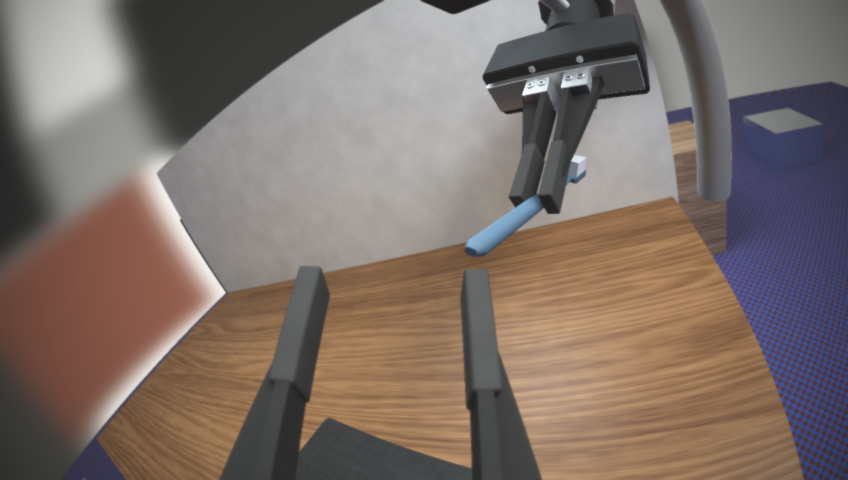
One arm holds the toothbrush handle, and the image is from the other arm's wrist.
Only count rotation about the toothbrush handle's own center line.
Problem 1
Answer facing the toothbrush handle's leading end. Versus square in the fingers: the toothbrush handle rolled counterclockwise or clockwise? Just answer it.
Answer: Clockwise
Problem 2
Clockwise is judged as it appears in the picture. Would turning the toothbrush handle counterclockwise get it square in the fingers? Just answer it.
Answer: Yes
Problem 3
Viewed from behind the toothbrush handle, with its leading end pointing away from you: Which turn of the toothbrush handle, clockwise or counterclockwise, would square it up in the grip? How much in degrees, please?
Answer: Clockwise, 17 degrees
